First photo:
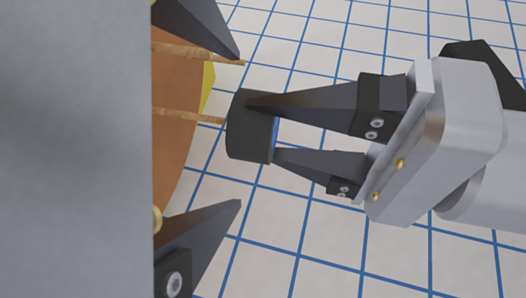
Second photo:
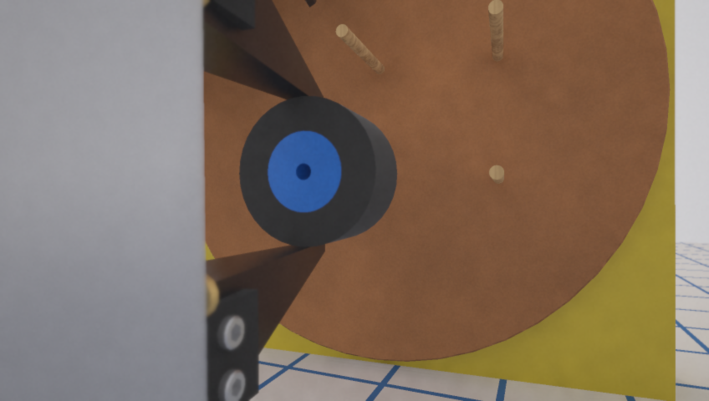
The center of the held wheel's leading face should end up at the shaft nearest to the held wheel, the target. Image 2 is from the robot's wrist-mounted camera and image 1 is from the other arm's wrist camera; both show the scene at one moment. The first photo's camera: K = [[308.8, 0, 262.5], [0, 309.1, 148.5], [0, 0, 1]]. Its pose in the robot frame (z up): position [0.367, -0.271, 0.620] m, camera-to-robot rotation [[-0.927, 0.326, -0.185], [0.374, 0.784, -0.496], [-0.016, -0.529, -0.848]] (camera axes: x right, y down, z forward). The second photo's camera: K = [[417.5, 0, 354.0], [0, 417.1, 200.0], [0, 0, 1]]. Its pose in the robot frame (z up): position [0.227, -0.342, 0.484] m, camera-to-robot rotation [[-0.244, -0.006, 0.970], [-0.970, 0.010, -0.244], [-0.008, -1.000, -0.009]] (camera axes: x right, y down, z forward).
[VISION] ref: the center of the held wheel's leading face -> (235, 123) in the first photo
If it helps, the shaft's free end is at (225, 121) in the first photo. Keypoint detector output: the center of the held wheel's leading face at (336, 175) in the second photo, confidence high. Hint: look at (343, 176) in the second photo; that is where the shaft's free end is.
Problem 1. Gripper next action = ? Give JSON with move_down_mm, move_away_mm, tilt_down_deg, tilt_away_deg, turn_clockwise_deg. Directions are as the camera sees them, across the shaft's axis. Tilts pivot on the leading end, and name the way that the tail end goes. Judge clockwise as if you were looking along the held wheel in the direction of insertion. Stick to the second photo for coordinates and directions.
{"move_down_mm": 0.0, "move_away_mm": 0.0, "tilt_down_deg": 0, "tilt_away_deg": 0, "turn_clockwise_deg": 0}
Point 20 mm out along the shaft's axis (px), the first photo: (262, 127)
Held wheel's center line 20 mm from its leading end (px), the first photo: (273, 129)
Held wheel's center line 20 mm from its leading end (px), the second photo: (305, 171)
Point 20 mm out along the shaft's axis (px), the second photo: (314, 173)
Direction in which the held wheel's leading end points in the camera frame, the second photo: [0.34, -0.01, 0.94]
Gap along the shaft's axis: 5.4 mm
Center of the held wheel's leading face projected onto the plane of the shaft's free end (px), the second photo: (343, 176)
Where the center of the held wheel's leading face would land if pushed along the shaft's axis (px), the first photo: (225, 121)
